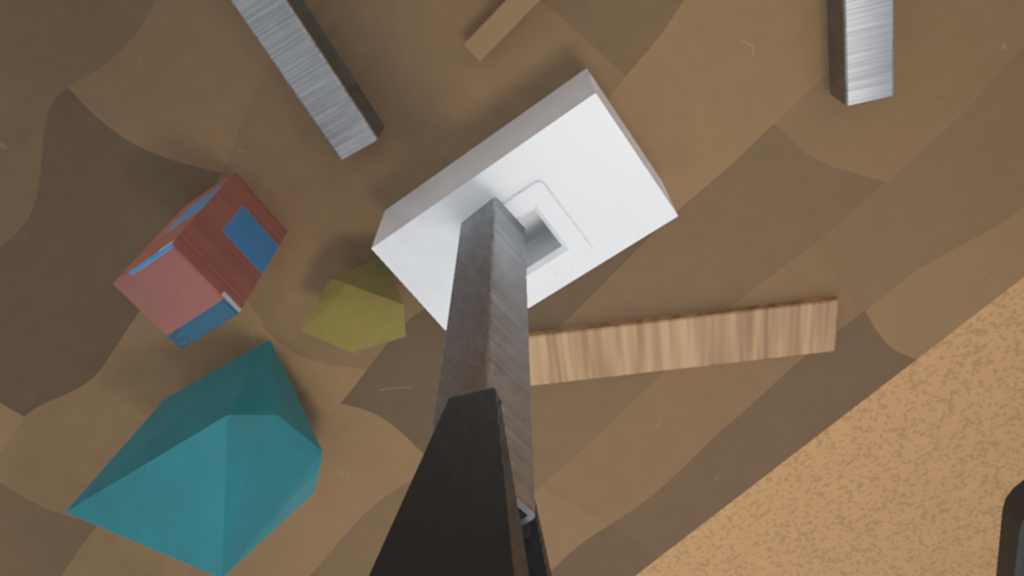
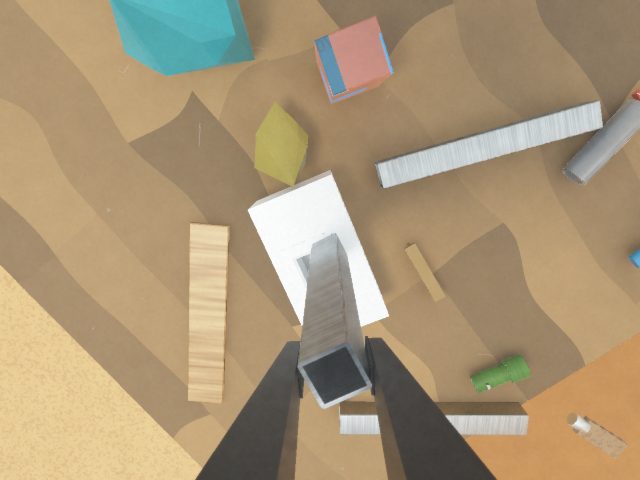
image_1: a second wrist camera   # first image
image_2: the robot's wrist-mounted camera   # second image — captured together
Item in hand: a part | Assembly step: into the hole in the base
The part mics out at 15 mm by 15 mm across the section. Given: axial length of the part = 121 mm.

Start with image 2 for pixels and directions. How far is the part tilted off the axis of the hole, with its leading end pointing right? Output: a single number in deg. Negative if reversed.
0
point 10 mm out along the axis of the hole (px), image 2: (314, 273)
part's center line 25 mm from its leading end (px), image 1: (491, 263)
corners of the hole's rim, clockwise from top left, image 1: (494, 238), (534, 211), (562, 248), (522, 273)
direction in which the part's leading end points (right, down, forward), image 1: [0.00, -0.49, 0.87]
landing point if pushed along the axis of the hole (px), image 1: (492, 226)
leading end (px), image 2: (329, 250)

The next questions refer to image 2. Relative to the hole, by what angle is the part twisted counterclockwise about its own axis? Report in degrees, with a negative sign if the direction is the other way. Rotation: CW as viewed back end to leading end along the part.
4

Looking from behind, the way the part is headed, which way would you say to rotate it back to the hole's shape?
Clockwise.
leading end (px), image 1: (492, 227)
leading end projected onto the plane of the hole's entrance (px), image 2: (329, 250)
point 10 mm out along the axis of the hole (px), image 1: (529, 257)

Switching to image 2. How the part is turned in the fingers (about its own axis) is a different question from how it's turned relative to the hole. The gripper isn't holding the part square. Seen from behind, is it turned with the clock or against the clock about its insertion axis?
It's turned against the clock.
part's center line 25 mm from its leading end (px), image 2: (330, 264)

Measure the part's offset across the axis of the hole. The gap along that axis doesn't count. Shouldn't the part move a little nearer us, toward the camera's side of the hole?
No

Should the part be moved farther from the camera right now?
Yes
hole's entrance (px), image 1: (528, 243)
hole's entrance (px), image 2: (314, 267)
